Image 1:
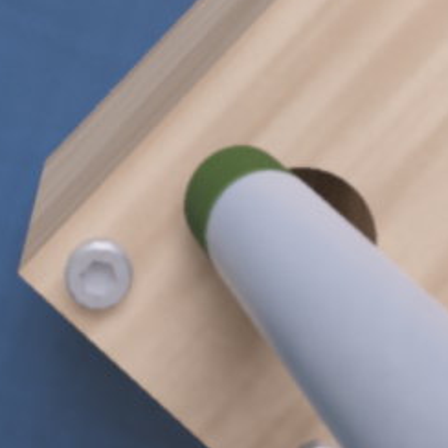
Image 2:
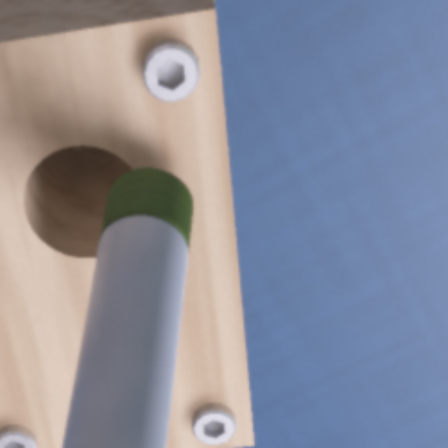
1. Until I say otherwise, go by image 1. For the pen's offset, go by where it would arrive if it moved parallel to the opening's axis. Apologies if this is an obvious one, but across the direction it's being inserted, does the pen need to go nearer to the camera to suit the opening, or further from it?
further

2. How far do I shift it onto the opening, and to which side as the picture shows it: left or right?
5 mm to the right

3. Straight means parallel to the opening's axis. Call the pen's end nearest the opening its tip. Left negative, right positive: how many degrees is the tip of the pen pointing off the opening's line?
-10.8°

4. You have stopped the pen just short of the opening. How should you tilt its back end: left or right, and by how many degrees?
Left, 10.8°
